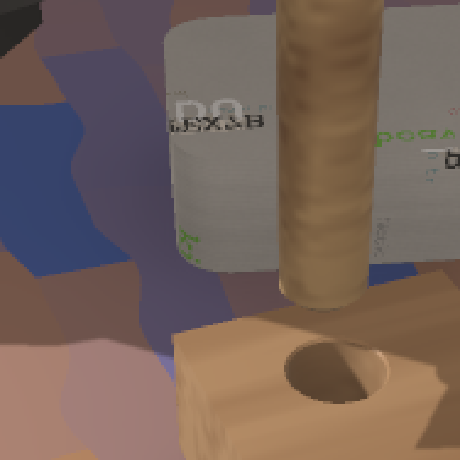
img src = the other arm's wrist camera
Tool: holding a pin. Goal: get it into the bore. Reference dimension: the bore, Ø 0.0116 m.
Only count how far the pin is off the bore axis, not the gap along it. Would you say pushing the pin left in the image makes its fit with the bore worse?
Yes
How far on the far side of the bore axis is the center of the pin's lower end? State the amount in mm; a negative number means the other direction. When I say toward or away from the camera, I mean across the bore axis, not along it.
-2
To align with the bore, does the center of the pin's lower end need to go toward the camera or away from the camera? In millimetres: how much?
2 mm away
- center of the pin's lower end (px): (323, 291)
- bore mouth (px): (336, 369)
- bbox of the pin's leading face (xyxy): [291, 272, 354, 311]
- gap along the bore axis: 12 mm
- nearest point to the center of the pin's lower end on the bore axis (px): (342, 281)
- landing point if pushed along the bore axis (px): (319, 379)
